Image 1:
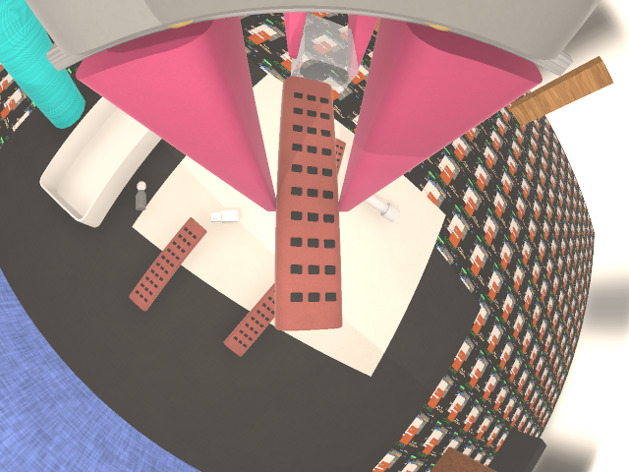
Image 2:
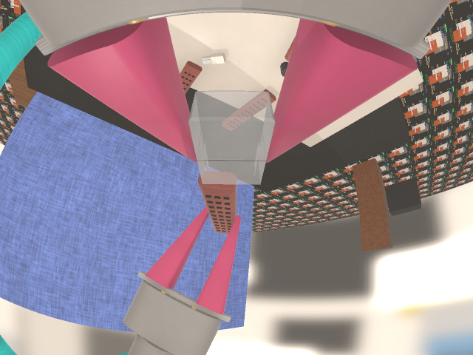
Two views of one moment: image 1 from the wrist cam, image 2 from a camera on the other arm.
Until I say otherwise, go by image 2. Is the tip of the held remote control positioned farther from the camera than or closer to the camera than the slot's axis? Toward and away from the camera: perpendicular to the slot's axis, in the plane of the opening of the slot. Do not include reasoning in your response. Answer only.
farther
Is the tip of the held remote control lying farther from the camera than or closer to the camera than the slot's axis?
farther
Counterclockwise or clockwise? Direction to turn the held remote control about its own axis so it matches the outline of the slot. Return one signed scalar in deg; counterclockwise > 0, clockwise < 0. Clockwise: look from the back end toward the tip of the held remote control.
-6.2
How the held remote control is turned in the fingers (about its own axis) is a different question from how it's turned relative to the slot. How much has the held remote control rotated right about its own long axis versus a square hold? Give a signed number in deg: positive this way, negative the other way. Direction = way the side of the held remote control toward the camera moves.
16.7
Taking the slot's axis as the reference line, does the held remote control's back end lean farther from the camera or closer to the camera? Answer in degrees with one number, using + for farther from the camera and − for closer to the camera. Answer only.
0.9
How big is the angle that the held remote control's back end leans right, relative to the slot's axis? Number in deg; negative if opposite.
1.2
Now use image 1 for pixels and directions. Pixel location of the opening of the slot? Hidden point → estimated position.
(324, 73)
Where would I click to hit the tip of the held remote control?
(307, 86)
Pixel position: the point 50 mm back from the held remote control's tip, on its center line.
(307, 152)
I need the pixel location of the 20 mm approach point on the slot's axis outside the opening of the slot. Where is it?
(325, 93)
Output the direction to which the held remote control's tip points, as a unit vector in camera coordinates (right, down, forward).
[-0.01, -0.97, 0.23]
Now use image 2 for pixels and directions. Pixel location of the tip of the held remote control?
(217, 179)
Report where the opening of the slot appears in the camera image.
(231, 169)
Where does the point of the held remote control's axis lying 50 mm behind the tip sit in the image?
(221, 203)
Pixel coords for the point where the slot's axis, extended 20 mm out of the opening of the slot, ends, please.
(231, 183)
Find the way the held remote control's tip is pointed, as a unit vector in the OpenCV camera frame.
[0.00, -0.51, -0.86]
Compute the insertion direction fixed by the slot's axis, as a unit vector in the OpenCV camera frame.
[0.02, -0.52, -0.85]
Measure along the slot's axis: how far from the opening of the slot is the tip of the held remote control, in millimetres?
16.6 mm
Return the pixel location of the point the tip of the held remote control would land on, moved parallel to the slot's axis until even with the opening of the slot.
(215, 167)
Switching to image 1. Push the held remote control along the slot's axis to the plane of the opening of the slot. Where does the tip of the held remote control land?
(307, 70)
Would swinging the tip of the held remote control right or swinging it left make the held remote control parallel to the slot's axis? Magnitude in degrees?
right, 0.6 deg
